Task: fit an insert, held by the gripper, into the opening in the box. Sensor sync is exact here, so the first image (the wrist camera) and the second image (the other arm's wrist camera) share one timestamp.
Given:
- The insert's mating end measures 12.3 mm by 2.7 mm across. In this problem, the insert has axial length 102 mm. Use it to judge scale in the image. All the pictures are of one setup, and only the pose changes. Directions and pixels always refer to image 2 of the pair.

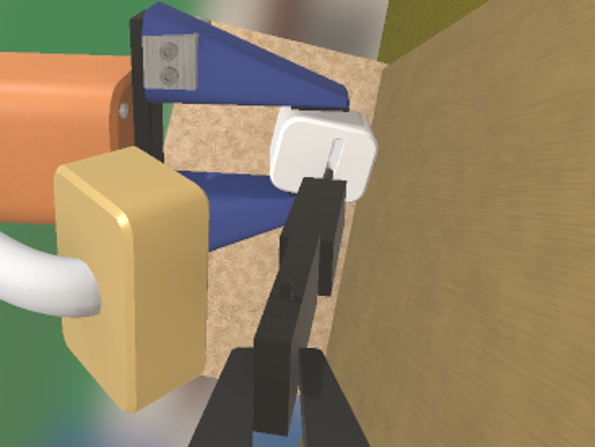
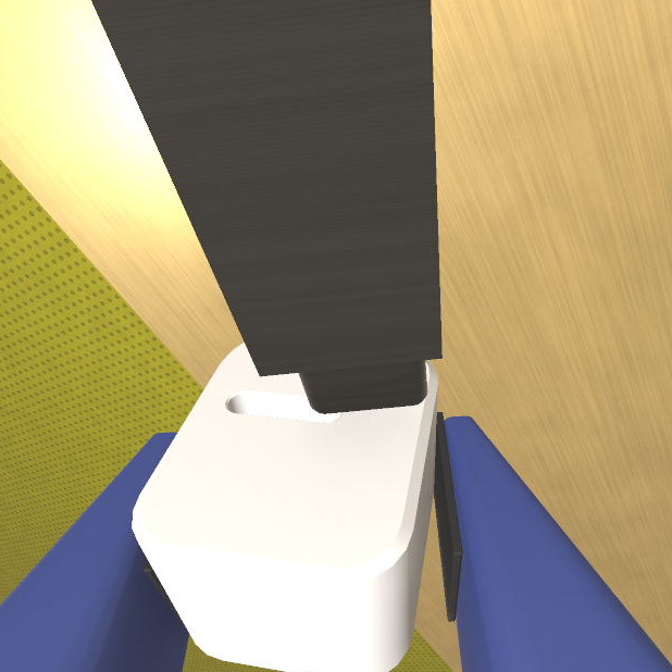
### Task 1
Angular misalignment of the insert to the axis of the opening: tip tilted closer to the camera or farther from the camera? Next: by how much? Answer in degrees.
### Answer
farther, 11°
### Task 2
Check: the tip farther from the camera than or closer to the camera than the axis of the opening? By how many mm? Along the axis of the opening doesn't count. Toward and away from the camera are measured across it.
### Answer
closer, 3 mm
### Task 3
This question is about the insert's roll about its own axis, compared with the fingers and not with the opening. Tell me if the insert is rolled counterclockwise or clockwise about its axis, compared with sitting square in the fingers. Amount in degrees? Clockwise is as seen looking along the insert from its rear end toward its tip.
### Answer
0°
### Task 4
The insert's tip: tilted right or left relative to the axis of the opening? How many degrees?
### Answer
right, 6°
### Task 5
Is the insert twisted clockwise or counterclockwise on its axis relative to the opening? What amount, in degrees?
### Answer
counterclockwise, 12°
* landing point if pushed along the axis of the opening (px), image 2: (369, 413)

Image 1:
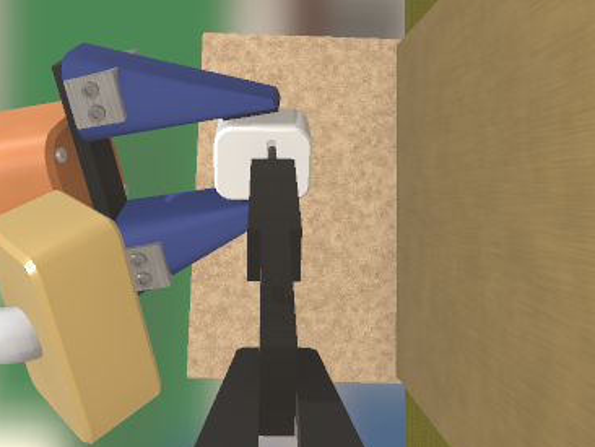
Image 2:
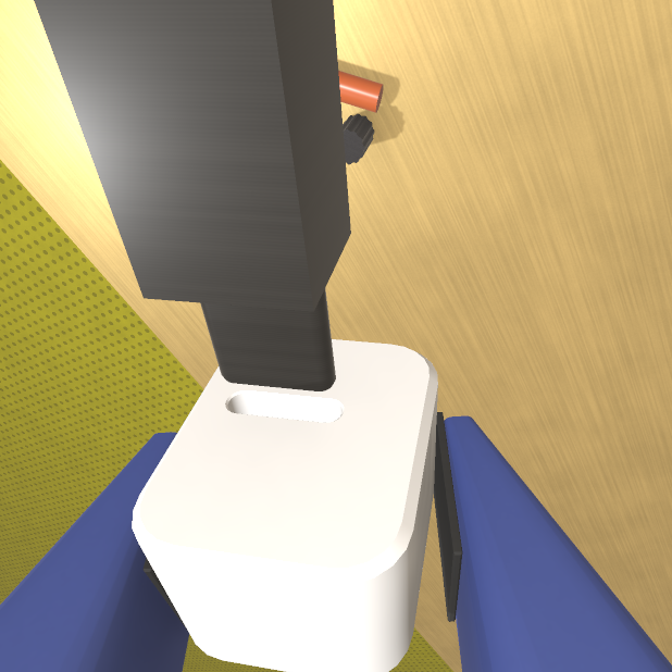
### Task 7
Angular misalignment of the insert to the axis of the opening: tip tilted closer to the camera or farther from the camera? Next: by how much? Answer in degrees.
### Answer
0°
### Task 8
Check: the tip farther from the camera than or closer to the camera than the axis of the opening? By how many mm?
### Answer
0 mm
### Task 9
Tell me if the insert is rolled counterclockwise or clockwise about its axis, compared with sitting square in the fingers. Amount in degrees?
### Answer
0°
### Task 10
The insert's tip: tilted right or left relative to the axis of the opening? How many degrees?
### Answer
0°
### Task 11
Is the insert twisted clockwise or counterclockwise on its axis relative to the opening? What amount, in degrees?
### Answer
0°
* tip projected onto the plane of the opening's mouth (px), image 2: (284, 405)

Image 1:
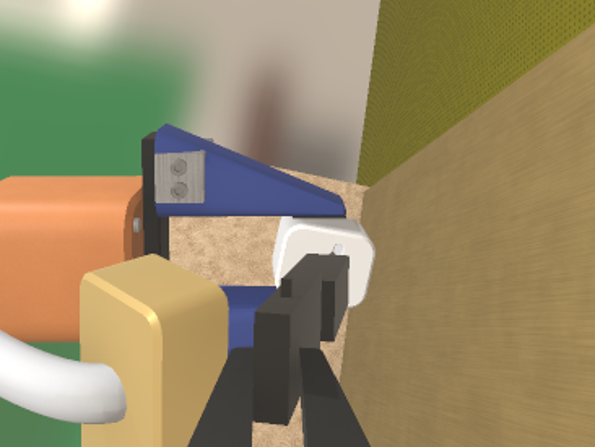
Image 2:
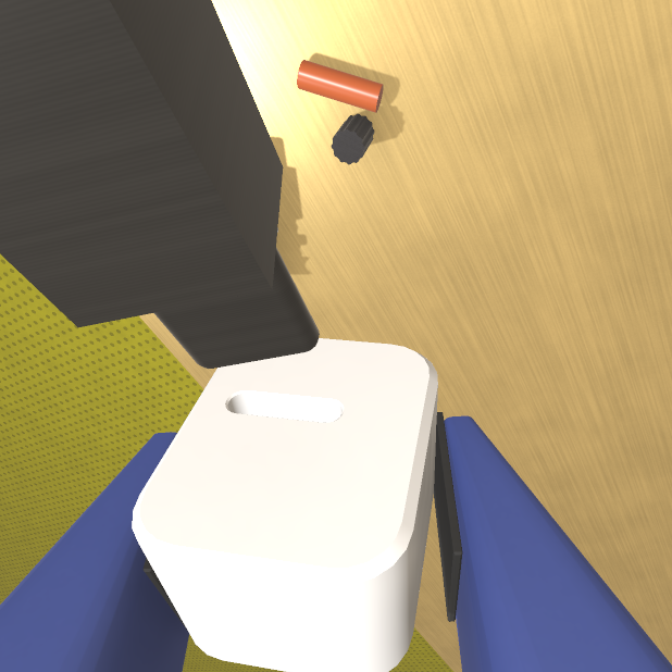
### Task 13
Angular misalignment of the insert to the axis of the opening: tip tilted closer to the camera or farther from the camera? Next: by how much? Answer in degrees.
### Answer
farther, 11°
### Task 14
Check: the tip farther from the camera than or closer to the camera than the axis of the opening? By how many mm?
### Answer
closer, 2 mm
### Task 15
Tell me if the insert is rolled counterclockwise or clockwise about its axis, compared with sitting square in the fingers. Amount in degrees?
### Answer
clockwise, 1°
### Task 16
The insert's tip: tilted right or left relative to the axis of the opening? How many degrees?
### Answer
right, 15°
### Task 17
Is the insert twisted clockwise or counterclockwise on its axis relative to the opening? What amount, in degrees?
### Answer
counterclockwise, 11°
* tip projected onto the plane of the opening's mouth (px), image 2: (275, 423)

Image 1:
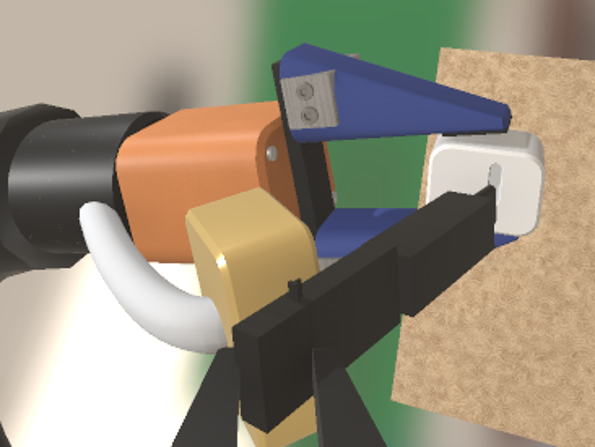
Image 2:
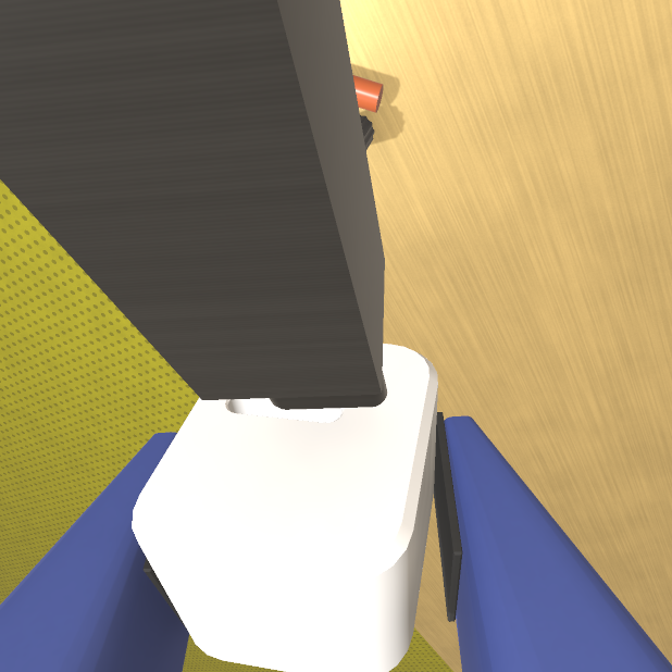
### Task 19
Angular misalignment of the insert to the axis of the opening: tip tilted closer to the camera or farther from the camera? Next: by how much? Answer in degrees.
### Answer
farther, 20°
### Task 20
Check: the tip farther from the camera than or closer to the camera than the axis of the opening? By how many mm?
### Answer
closer, 2 mm
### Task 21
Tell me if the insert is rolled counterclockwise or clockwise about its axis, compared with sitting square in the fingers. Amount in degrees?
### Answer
counterclockwise, 8°
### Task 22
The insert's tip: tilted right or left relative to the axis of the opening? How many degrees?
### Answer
right, 9°
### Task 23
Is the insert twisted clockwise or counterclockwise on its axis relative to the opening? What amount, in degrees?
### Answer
counterclockwise, 8°
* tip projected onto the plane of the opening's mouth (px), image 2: (331, 411)

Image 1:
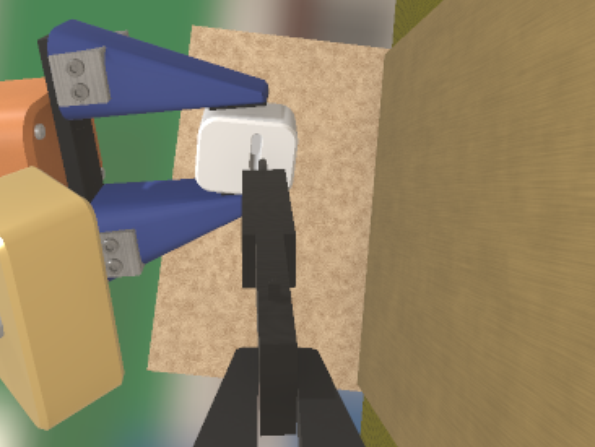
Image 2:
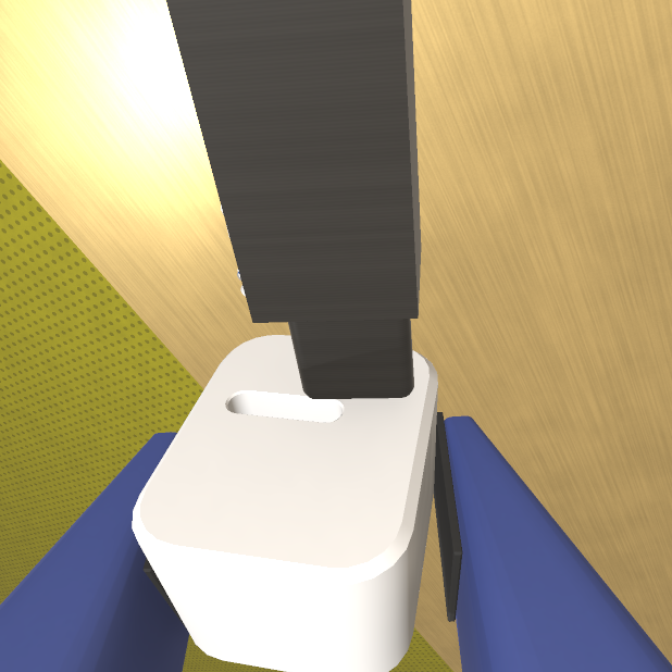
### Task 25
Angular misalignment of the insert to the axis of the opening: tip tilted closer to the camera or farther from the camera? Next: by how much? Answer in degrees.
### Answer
closer, 2°
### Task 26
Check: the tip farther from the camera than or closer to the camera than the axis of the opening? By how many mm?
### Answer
0 mm
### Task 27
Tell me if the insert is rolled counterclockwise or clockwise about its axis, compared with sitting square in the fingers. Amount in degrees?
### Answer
counterclockwise, 2°
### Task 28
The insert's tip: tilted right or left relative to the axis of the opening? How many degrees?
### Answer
right, 2°
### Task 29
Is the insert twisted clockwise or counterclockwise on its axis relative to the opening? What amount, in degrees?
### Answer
counterclockwise, 6°
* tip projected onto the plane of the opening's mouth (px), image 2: (359, 393)
